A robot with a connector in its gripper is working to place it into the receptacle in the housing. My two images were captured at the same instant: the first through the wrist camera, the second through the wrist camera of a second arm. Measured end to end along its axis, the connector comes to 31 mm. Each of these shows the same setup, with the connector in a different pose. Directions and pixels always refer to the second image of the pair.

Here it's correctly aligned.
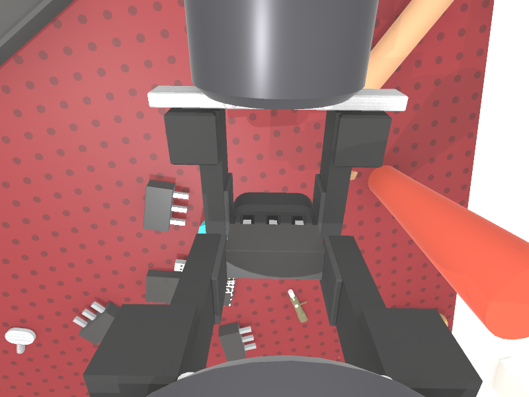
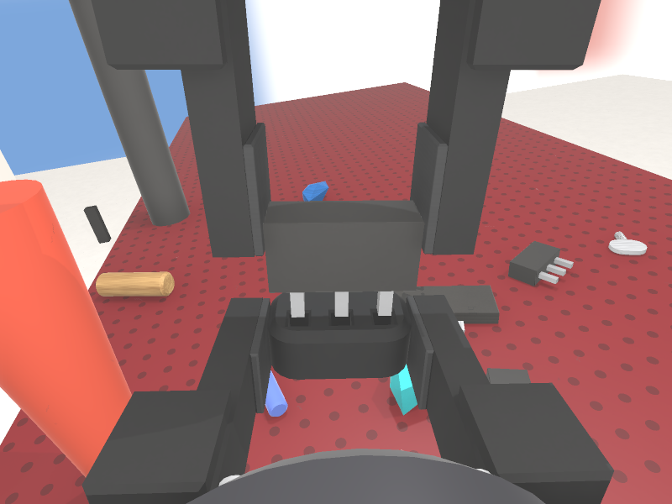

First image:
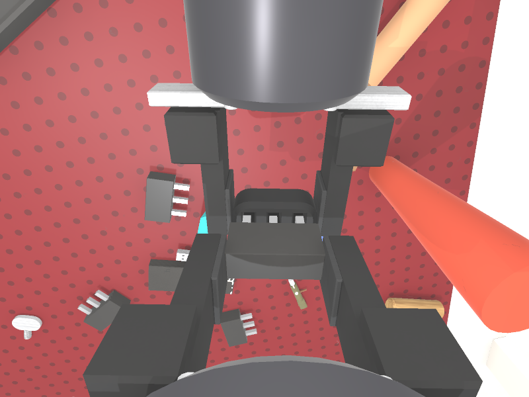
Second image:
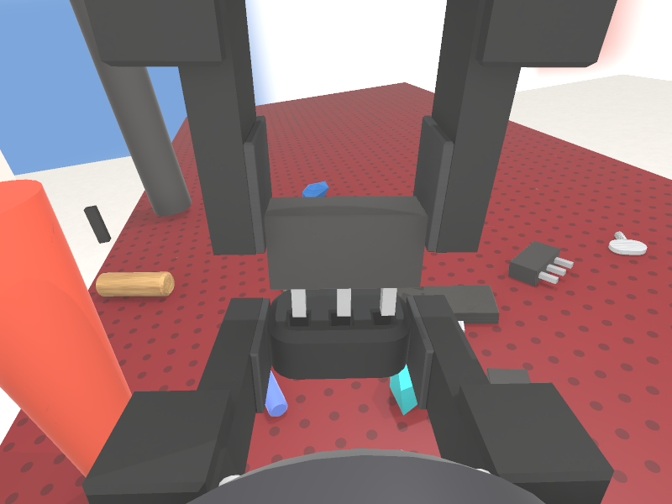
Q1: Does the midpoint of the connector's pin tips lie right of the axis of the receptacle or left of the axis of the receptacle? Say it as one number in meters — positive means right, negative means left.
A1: 0.0006
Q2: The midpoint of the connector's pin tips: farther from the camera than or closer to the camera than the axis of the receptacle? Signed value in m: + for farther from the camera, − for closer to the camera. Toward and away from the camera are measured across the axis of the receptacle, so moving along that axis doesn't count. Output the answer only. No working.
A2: -0.0019
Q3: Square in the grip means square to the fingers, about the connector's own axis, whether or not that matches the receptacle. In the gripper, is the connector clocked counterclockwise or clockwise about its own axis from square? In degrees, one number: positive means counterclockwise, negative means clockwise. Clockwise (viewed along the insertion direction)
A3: 0
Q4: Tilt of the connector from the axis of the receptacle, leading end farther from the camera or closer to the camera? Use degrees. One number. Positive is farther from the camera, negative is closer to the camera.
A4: -3
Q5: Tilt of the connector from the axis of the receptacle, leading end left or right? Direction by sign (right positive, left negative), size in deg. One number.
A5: 0
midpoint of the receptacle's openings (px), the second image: (341, 317)
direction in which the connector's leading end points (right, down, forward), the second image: [0.00, 0.90, 0.44]

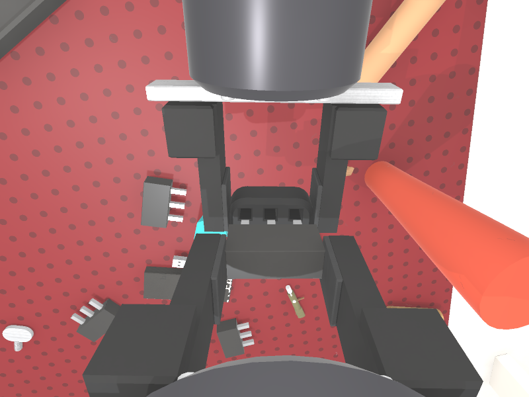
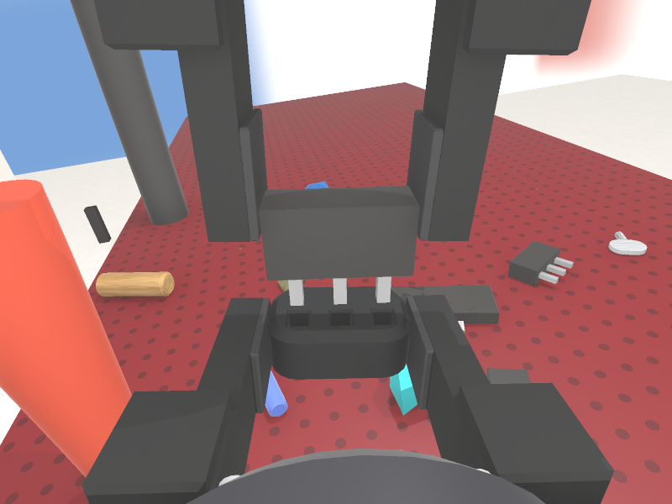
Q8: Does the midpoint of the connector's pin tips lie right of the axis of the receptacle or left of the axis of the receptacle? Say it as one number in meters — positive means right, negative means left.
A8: -0.0004
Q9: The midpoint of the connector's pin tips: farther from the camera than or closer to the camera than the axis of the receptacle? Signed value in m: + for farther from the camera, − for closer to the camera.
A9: 0.0021
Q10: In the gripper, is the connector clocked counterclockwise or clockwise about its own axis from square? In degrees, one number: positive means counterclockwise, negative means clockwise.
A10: 0
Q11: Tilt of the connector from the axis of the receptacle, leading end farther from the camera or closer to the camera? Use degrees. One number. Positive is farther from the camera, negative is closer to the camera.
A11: 0
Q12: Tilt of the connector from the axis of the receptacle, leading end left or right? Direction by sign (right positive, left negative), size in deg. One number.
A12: 1
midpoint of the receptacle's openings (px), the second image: (341, 317)
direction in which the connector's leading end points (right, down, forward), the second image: [0.02, 0.87, 0.49]

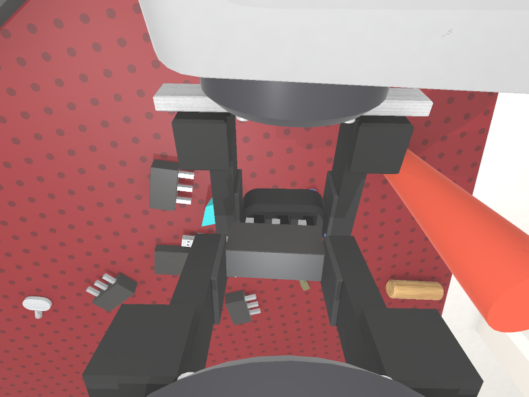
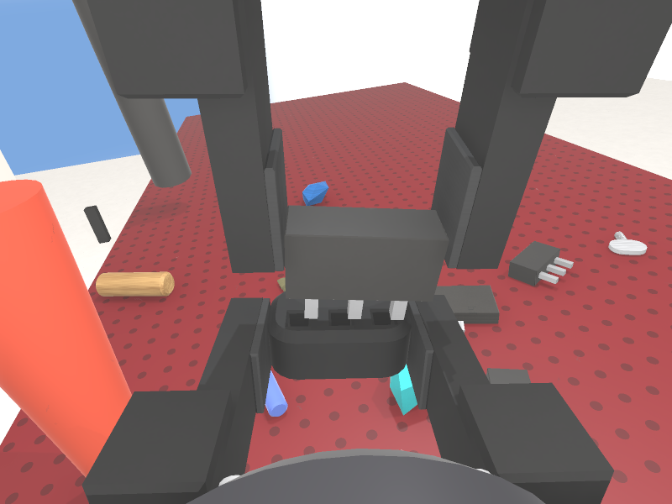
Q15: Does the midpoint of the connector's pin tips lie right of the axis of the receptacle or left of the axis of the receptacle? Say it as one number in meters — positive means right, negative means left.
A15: 0.0036
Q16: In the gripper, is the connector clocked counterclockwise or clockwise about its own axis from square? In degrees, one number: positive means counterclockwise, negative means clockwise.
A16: 0
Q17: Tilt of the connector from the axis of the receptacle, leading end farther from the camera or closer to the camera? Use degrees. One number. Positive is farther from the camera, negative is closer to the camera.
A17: 7
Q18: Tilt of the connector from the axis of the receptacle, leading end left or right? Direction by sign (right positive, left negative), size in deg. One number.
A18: -3
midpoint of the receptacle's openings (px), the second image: (341, 317)
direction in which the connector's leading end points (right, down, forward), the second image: [-0.06, 0.81, 0.59]

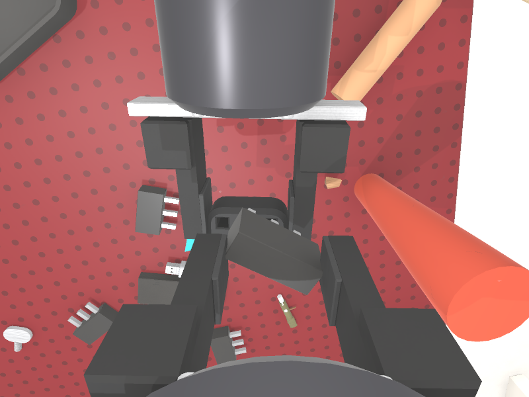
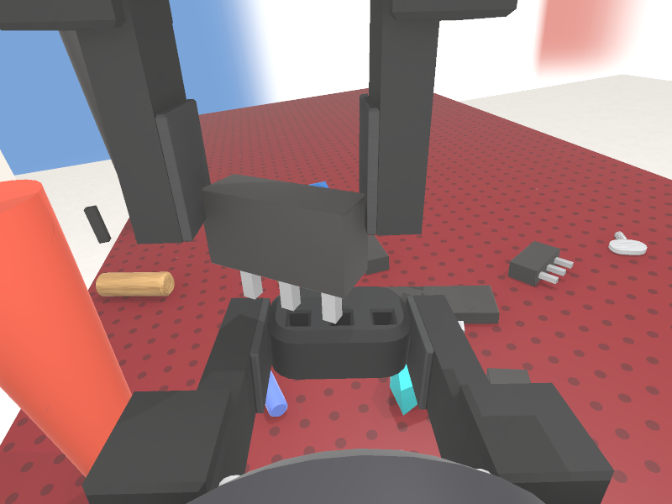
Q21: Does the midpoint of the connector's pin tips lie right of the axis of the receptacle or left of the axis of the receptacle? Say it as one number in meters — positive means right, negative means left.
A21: -0.0134
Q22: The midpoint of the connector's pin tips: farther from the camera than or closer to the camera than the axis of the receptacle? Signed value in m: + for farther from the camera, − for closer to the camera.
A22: -0.0050
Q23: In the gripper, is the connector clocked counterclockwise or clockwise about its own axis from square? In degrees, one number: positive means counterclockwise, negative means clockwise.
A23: -28
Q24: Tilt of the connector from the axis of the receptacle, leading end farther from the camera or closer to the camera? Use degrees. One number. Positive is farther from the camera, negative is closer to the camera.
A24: -2
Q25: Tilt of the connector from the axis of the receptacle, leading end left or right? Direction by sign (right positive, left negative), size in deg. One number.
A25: 2
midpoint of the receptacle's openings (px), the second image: (341, 317)
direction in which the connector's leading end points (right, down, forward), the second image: [0.02, 0.88, 0.47]
